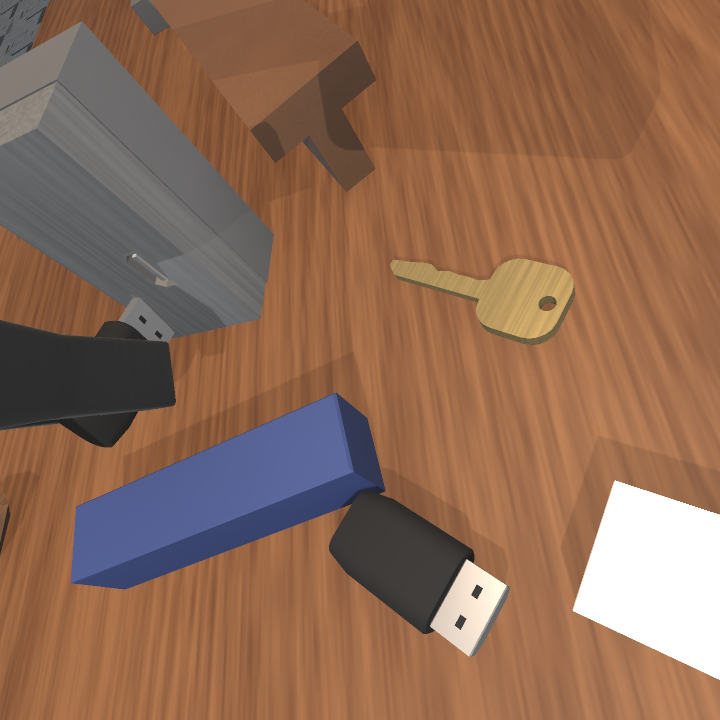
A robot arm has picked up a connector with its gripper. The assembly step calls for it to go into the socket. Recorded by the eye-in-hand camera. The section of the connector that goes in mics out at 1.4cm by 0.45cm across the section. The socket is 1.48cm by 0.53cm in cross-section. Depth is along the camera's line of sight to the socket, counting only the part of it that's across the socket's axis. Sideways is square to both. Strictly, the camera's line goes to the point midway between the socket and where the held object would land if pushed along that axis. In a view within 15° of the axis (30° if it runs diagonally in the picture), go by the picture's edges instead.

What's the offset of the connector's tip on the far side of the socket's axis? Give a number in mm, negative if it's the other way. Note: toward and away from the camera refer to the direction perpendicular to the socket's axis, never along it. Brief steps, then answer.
Tip at [152, 315], socket at [148, 271]
Gap along the axis ≈ 11.3 mm
Pushed straight in, it lands at [160, 280]
Its miss has a component of 4.9 px farther from the camera
Scale that way ≈ 1.97 px/mm
Offset = 4.9 / 1.97 = 2.5 mm
Answer: +2.5
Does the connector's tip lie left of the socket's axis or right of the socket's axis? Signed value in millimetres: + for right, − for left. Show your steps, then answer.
Tip at [152, 315], socket at [148, 271]
Gap along the axis ≈ 11.3 mm
Pushed straight in, it lands at [160, 280]
Its miss has a component of 13.5 px right
Scale that way ≈ 3.98 px/mm
Offset = 13.5 / 3.98 = 3.4 mm
Answer: +3.4
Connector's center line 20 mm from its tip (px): [114, 377]
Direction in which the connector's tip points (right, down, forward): [0.25, -0.80, 0.54]
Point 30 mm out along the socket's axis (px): [123, 372]
